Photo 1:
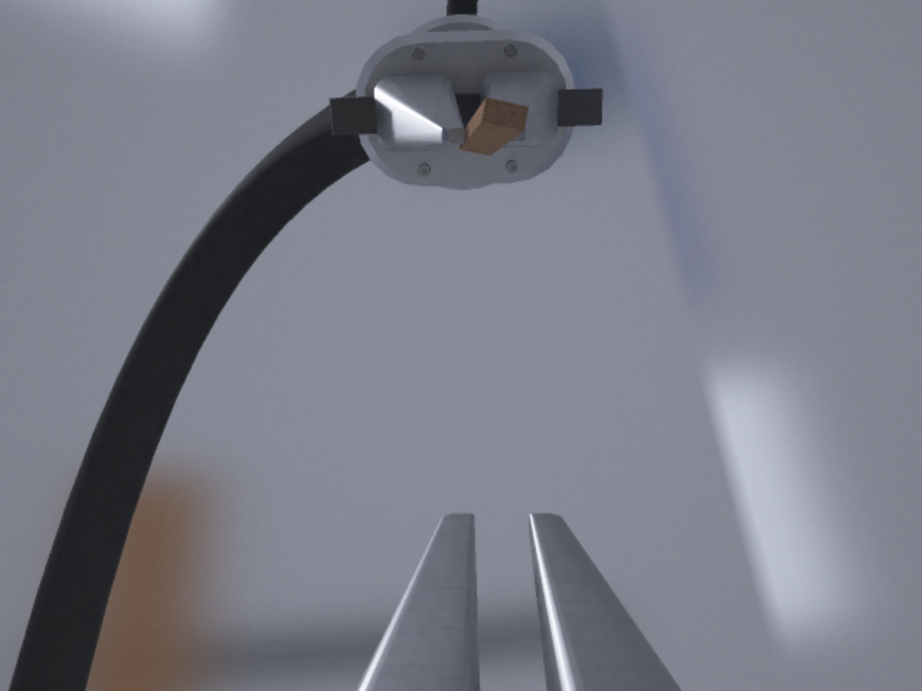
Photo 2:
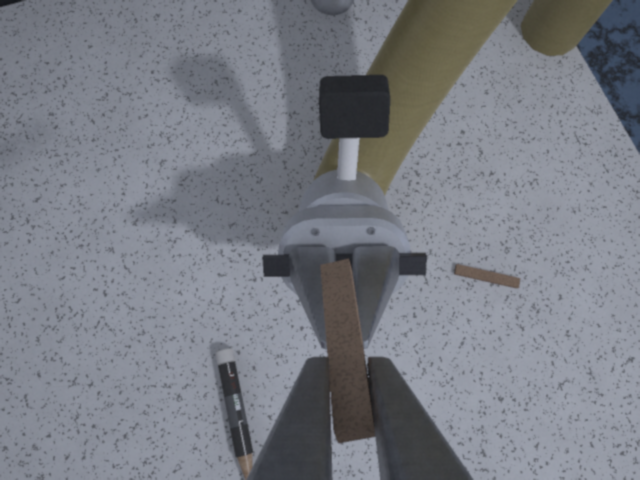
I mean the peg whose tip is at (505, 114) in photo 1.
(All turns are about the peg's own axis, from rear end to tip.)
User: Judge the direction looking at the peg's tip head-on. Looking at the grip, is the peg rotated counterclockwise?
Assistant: No

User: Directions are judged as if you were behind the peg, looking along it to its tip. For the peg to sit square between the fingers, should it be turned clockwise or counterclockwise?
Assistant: Clockwise
